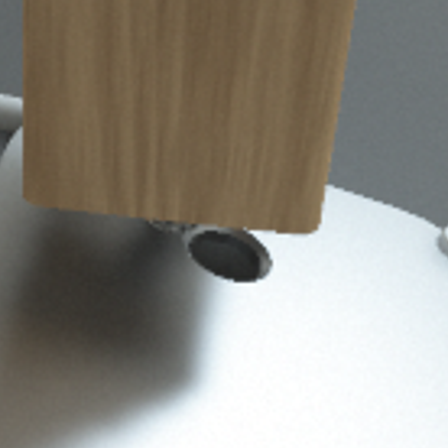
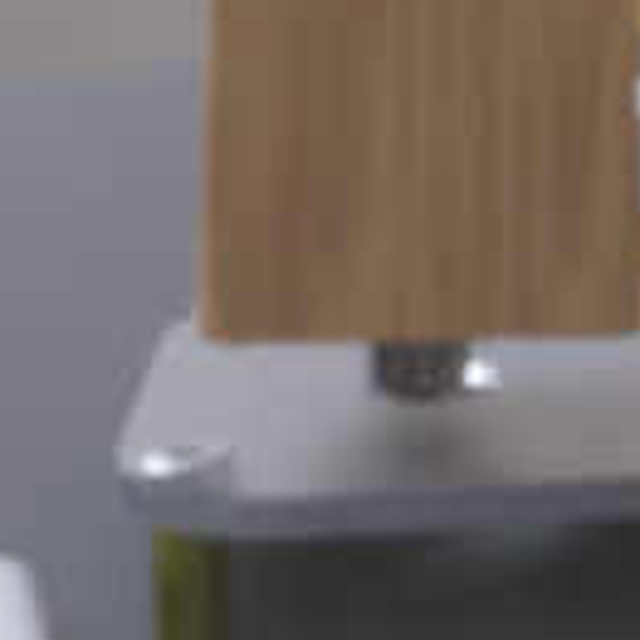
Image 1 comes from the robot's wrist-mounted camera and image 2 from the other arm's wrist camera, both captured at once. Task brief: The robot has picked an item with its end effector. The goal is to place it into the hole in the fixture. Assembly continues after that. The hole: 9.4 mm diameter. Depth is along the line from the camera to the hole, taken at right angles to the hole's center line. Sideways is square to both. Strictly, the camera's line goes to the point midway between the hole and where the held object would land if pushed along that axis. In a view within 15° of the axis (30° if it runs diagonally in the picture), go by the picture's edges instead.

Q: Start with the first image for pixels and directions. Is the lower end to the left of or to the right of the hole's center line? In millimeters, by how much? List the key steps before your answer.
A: Lower end at (175, 214), hole at (228, 250)
Gap along the axis ≈ 1.9 mm
Pushed straight in, it lands at (170, 226)
Its miss has a component of 62.7 px left
Scale that way ≈ 8.24 px/mm
Offset = 62.7 / 8.24 = 7.6 mm
Answer: 7.6 mm left
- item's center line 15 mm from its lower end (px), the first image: (184, 105)
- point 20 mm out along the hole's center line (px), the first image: (295, 111)
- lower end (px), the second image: (417, 381)
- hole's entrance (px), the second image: (429, 382)
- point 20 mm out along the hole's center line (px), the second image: (418, 122)
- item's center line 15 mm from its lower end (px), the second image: (418, 191)
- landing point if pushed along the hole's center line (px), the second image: (418, 406)

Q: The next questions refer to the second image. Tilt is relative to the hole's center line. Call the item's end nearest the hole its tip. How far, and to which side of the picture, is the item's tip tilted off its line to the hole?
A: 3° to the left

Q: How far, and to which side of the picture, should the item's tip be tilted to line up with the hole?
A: 3° to the right

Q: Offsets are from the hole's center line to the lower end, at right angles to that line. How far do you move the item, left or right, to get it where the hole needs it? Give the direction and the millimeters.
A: 0.9 mm right

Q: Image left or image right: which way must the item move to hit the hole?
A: Image right
